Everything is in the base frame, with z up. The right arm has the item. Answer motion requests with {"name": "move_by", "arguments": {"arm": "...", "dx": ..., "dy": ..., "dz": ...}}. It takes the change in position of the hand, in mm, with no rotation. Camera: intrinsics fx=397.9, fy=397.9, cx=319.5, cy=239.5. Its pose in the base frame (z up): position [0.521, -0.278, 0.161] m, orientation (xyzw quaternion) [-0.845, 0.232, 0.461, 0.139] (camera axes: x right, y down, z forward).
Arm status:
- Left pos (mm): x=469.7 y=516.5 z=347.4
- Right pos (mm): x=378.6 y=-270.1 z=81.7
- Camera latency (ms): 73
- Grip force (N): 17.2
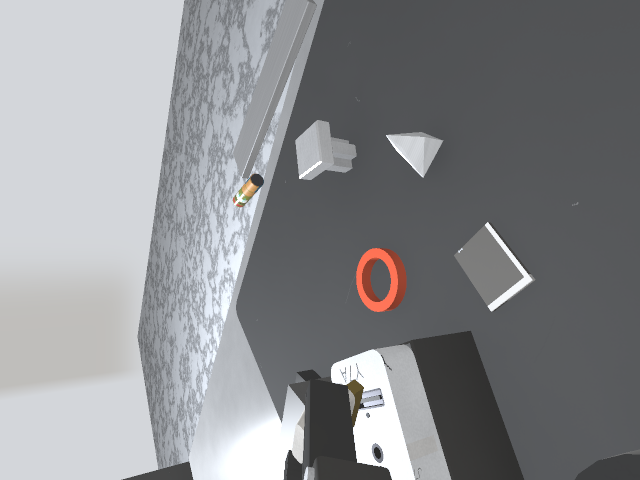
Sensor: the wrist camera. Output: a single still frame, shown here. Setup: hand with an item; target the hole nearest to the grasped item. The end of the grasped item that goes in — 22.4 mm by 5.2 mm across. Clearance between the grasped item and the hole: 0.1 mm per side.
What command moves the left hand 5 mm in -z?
{"name": "move_by", "arguments": {"arm": "left", "dx": 0.0, "dy": 0.0, "dz": -5.0}}

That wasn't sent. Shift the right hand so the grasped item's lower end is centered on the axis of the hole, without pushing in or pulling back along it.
{"name": "move_by", "arguments": {"arm": "right", "dx": 0.0, "dy": 0.0, "dz": 0.0}}
